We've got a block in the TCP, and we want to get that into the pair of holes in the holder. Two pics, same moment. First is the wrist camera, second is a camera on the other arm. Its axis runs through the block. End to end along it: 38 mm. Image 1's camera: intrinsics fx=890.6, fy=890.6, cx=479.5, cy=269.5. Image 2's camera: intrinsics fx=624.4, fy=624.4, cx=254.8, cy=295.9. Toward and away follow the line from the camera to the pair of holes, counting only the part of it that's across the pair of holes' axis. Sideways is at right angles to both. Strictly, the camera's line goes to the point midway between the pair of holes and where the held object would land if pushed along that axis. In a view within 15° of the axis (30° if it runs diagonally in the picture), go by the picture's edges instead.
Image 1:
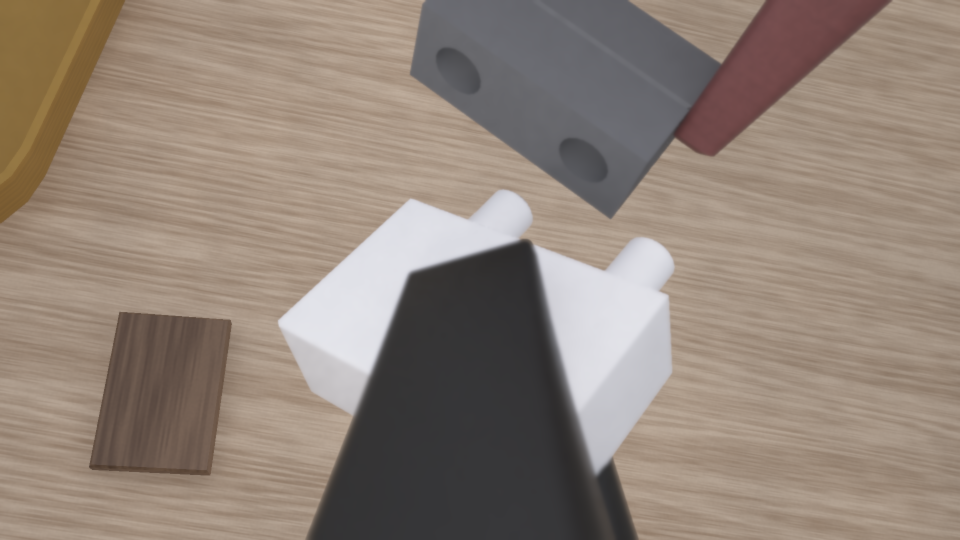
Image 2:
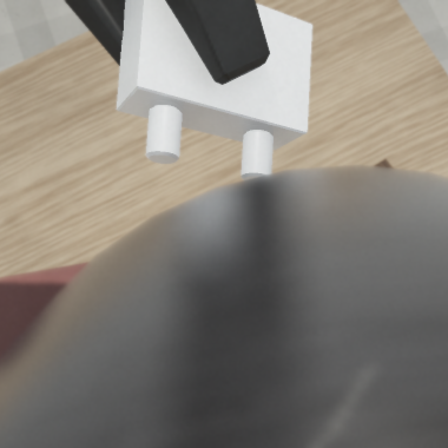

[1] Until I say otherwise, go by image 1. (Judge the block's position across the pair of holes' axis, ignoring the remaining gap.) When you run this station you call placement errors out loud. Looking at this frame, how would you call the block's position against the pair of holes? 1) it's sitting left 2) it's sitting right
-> 2

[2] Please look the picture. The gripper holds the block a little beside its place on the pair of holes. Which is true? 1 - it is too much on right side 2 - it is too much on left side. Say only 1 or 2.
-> 1

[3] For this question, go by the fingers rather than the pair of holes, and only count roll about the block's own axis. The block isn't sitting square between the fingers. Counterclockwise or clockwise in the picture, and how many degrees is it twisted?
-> Clockwise, 9°

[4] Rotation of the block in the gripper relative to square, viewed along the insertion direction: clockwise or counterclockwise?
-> Clockwise

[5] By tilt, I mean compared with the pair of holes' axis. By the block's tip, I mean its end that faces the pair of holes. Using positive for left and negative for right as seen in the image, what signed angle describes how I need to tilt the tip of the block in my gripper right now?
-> 3°

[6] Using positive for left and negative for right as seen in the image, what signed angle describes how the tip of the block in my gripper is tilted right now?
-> -3°

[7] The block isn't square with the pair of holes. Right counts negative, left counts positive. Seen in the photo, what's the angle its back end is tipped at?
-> 3°

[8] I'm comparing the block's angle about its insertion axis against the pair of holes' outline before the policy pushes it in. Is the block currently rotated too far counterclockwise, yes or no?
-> Yes.

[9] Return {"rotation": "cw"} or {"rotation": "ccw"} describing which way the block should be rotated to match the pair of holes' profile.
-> {"rotation": "cw"}

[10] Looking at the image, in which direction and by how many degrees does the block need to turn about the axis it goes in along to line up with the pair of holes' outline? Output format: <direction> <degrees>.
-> clockwise 28

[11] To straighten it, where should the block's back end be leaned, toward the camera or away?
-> It should be leaned away from the camera.

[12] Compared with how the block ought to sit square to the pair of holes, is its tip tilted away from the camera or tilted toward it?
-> Away from the camera
